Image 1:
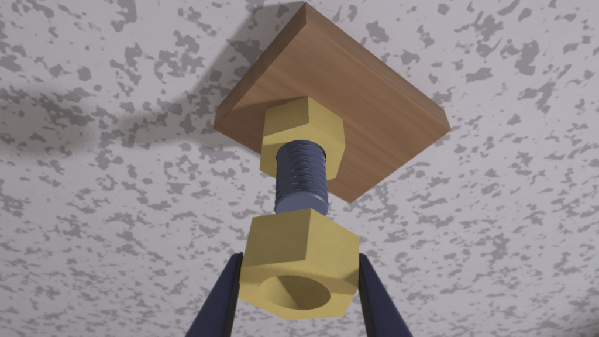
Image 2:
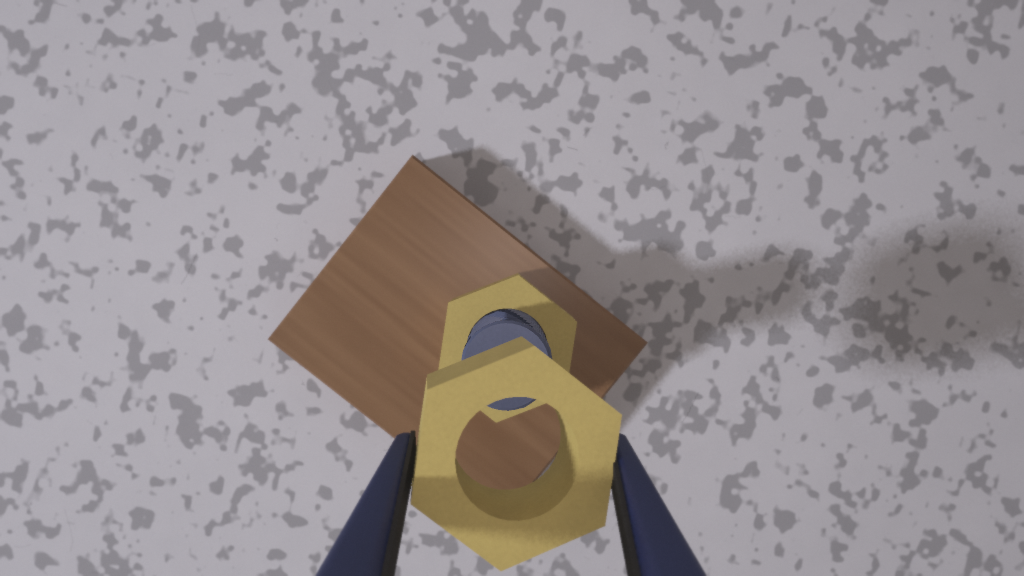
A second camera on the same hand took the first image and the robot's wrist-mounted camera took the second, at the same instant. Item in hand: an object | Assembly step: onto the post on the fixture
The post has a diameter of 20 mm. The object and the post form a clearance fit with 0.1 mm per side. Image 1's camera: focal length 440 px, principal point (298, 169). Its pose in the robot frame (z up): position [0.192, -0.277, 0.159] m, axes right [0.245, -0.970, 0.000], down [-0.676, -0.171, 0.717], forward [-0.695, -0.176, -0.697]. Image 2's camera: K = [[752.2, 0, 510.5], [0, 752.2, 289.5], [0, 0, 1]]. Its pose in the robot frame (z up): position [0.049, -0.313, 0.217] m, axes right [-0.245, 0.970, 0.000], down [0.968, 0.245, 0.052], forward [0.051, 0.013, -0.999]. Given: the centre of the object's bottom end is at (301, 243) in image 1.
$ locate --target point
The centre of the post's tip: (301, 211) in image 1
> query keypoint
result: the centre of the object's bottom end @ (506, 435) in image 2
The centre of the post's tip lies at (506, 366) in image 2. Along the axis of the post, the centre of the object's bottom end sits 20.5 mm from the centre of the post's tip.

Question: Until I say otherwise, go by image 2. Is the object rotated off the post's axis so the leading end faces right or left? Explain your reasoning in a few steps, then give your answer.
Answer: Leading end at (506, 435)
10 mm back along its center line: (512, 448)
If it were straight, that would be at (506, 449)
The difference has a component of 6.5 px right
At about 5.86 px/mm, that's 6.5 / 5.86 = 1.1 mm
Its back end leans asin(1.1 / 10) = 6° that way, so its leading end points left
Answer: Left
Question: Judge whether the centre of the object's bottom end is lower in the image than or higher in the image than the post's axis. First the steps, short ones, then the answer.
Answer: Leading end at (506, 435), post at (506, 366)
Gap along the axis ≈ 20.5 mm
Pushed straight on, it lands at (507, 411)
Its miss has a component of 45.5 px toward the bottom of the picture
Scale that way ≈ 4.7 px/mm
Offset = 45.5 / 4.7 = 9.7 mm
Answer: Lower
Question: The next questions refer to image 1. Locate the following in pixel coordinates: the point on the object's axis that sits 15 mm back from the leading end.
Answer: (295, 287)
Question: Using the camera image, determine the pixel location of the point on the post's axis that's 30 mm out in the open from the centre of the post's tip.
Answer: (301, 286)
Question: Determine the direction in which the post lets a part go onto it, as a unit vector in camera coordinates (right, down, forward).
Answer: [0.00, -0.72, 0.70]
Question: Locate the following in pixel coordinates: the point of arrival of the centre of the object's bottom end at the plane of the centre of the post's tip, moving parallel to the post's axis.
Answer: (301, 193)
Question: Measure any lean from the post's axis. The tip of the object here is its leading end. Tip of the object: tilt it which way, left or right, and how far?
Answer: 6° to the left
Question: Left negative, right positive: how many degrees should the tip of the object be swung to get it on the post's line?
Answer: -6°
